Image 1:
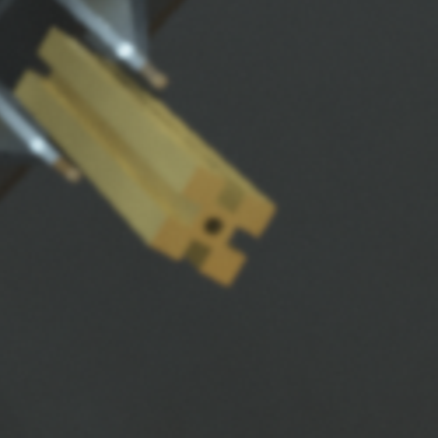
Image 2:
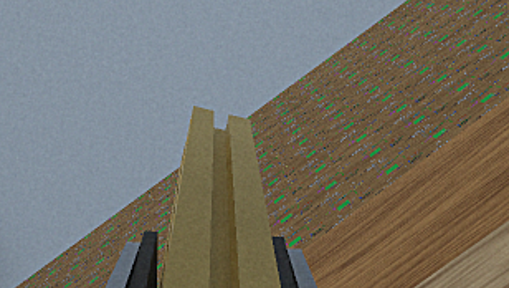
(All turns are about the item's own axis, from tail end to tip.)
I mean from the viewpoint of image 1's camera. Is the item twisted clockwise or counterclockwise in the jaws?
counterclockwise
